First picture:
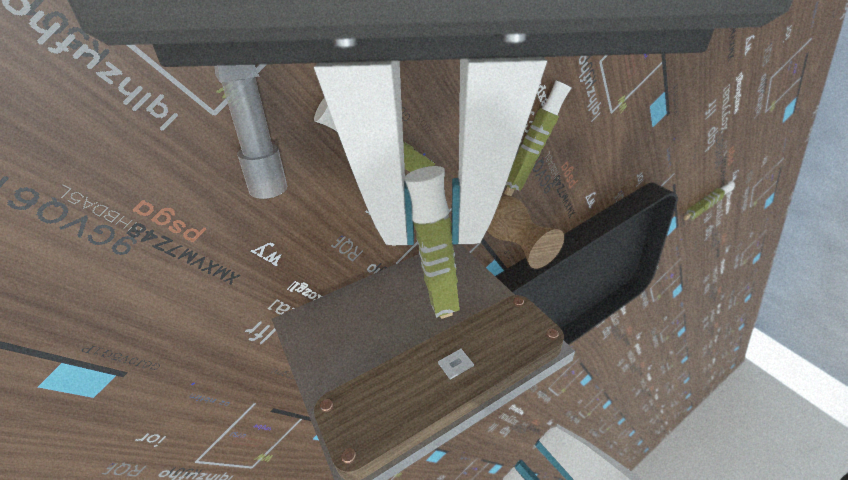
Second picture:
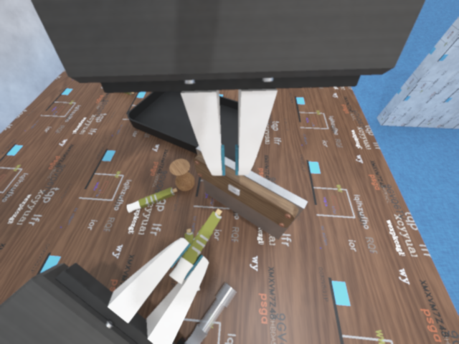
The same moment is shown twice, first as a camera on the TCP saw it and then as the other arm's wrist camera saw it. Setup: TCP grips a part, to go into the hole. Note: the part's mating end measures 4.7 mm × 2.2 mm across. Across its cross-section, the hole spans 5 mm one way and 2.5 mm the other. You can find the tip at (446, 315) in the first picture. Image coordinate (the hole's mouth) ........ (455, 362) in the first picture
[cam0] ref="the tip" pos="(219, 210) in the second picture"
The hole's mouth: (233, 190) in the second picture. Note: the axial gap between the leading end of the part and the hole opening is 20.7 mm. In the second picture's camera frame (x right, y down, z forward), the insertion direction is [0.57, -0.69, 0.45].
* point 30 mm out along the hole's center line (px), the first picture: (454, 314)
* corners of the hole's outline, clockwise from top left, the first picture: (448, 363), (459, 357), (462, 362), (452, 368)
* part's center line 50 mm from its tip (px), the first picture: (430, 214)
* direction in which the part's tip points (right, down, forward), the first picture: [0.13, 0.74, 0.66]
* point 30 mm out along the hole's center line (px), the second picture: (214, 215)
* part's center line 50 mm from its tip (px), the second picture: (187, 261)
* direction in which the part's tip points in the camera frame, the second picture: [0.51, -0.72, 0.47]
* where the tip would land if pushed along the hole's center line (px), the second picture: (232, 193)
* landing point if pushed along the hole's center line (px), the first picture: (447, 347)

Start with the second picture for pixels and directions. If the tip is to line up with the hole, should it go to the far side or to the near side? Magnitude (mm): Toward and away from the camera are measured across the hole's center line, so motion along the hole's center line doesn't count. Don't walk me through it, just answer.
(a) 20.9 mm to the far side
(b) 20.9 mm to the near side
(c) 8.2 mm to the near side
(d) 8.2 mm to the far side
c

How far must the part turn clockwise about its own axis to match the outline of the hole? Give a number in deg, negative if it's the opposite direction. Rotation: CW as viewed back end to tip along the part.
-15

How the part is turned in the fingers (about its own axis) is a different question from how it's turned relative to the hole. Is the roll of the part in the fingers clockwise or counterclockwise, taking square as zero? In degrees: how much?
counterclockwise, 16 degrees

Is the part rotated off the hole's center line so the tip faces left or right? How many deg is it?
left, 4 degrees

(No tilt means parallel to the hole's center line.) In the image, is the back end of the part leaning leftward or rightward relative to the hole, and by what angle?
Rightward, 4°
